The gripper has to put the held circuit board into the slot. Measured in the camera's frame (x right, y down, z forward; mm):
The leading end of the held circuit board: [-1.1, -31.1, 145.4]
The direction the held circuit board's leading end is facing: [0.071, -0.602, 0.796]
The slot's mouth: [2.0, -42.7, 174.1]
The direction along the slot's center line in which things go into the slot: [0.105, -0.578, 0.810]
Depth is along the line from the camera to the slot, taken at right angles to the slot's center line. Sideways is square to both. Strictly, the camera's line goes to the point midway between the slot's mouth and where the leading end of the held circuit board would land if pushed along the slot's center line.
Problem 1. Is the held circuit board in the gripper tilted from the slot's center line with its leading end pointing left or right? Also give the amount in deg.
left, 2 deg
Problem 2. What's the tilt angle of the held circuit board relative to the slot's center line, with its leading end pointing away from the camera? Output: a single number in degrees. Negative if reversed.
-1
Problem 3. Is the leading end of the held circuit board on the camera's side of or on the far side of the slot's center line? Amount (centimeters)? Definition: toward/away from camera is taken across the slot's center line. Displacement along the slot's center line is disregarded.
camera's side, 0.7 cm
